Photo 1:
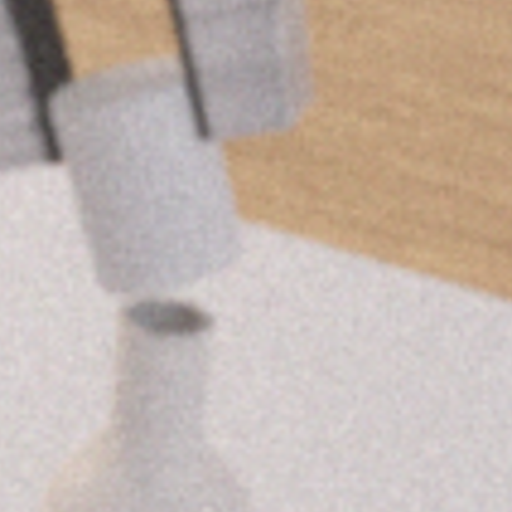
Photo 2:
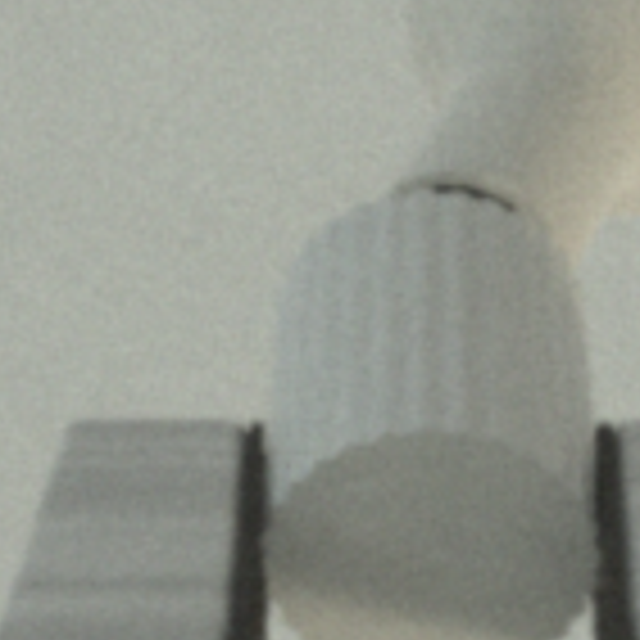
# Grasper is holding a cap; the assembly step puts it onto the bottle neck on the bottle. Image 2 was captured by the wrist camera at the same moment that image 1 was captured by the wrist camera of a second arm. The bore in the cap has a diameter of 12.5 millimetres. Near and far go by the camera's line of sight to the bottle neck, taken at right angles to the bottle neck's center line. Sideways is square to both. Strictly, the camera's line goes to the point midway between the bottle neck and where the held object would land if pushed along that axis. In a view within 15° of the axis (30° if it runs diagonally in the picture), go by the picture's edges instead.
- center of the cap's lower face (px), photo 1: (171, 265)
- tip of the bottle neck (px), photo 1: (165, 316)
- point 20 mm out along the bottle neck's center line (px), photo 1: (181, 148)
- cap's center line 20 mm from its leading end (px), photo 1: (126, 91)
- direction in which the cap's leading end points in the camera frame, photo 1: [0.23, 0.83, 0.50]
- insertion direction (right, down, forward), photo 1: [-0.11, 0.80, 0.58]
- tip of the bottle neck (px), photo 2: (468, 253)
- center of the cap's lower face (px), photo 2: (430, 316)
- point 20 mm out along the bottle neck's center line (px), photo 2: (343, 462)
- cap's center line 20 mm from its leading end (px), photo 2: (431, 549)
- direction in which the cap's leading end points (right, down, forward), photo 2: [0.00, -0.57, 0.82]
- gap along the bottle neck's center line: 6.2 mm
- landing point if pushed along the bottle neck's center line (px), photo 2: (467, 254)
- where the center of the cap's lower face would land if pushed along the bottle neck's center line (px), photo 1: (166, 316)

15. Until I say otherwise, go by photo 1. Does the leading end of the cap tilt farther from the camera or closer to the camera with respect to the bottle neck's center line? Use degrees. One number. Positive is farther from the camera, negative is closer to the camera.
-5

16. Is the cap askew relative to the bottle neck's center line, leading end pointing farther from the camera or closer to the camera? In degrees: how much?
closer, 5°

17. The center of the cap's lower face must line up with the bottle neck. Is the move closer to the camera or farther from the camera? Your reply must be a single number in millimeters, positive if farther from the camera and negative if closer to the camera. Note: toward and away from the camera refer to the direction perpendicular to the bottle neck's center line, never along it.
-0.1

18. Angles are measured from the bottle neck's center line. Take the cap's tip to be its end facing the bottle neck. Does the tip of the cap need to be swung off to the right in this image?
No.

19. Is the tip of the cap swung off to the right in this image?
Yes.

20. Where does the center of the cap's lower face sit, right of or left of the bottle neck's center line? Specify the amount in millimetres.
right, 0.1 mm

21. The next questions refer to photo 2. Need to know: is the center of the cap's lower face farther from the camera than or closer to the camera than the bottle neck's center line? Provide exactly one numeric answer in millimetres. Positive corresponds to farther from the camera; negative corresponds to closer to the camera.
+0.1
